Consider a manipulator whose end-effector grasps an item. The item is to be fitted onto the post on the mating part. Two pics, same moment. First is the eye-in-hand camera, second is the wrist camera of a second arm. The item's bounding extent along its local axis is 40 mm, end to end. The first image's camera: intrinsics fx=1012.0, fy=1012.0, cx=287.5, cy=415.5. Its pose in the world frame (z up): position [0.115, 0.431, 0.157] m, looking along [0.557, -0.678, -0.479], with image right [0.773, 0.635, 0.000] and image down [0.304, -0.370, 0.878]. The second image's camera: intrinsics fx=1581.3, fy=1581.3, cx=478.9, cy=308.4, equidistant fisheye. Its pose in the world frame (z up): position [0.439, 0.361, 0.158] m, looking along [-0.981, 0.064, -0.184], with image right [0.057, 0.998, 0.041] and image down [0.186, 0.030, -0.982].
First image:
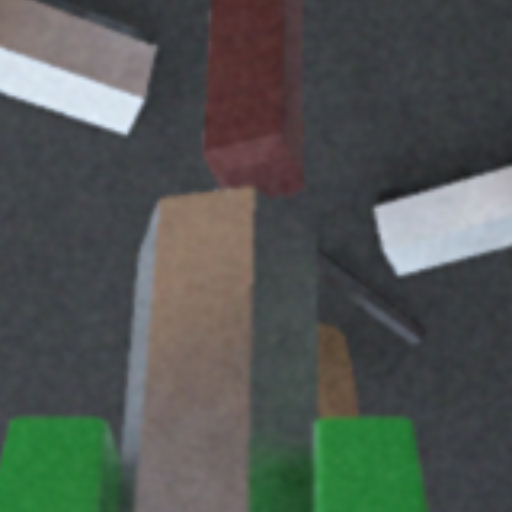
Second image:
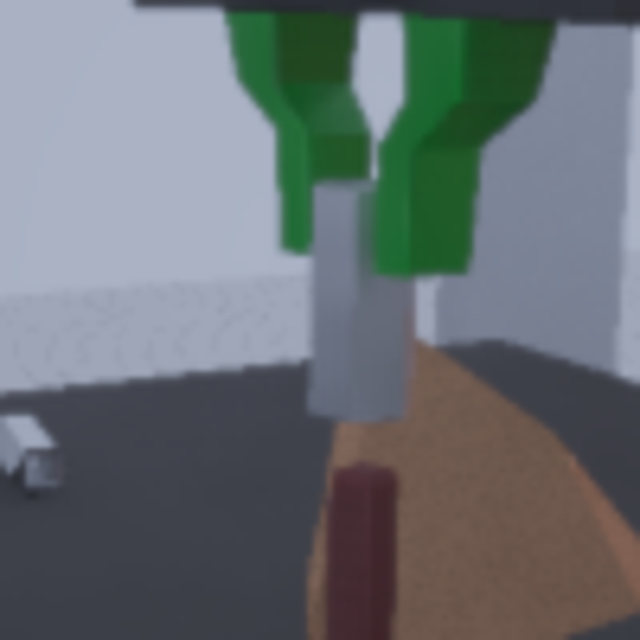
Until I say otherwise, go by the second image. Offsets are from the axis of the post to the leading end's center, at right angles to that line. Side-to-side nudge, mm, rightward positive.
0.7 mm
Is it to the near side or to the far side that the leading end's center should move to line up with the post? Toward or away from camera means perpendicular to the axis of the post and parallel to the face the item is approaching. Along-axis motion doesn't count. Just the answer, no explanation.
Near side
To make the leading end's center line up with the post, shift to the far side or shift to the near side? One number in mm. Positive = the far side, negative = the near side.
-3.1
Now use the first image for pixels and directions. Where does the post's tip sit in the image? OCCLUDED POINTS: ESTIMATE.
(254, 183)
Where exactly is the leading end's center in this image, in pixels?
(226, 242)
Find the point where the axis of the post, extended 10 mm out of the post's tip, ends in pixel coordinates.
(252, 252)
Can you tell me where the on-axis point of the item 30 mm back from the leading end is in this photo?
(217, 493)
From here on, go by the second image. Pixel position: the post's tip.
(364, 467)
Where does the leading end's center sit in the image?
(361, 410)
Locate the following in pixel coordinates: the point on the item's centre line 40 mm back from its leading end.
(367, 187)
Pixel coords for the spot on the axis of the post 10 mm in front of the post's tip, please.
(365, 412)
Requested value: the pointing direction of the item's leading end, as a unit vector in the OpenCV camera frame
[-0.04, 0.98, 0.18]
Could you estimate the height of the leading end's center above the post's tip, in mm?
9.6 mm
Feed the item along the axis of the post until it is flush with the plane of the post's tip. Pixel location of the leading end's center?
(360, 462)
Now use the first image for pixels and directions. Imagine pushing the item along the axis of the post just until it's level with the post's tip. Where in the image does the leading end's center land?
(228, 175)
